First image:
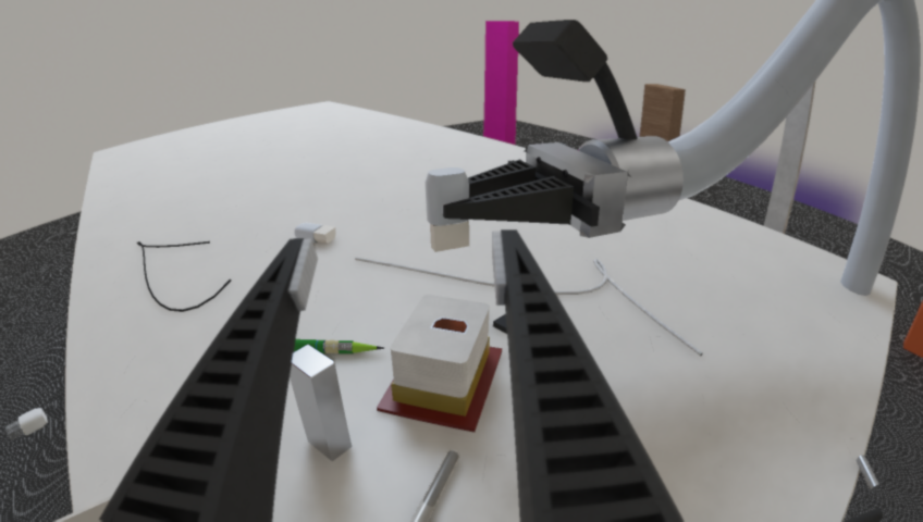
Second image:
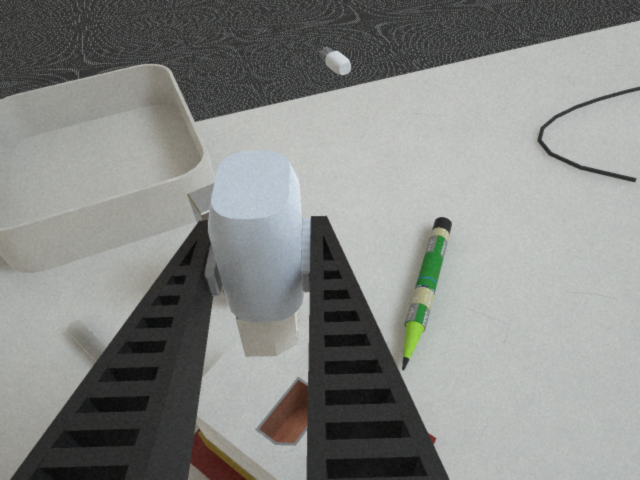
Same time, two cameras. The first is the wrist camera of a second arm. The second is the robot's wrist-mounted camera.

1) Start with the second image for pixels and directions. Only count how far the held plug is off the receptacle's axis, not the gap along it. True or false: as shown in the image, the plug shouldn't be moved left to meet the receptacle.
False
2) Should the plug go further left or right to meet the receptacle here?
left
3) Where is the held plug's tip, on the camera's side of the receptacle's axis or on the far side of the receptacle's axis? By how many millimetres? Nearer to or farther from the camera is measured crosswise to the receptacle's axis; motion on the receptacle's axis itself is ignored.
0.6 mm to the far side
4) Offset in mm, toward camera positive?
-0.6 mm
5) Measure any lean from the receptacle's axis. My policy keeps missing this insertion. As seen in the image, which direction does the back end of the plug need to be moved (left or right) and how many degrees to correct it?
Left, 2.2 degrees
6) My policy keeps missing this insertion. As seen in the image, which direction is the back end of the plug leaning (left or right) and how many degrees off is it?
Right, 2.2 degrees
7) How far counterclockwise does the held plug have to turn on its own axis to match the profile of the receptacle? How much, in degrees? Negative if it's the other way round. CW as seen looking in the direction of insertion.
-36.7
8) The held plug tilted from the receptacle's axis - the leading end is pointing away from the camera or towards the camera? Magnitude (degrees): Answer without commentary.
0.2 degrees towards
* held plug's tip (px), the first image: [448, 245]
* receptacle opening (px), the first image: [450, 324]
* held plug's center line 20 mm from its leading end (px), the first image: [447, 216]
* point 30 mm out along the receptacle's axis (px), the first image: [450, 288]
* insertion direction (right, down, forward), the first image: [-0.01, 0.89, 0.46]
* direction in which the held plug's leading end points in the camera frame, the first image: [0.02, 0.90, 0.43]
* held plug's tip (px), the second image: [274, 319]
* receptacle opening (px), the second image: [293, 413]
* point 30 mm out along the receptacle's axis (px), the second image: [284, 376]
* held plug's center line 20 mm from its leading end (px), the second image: [266, 273]
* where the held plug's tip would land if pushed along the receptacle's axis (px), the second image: [295, 411]
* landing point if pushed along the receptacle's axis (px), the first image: [449, 324]
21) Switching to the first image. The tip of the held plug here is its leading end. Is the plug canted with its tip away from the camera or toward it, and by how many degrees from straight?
Tip toward the camera, 1.7°
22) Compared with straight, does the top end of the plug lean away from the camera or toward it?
away
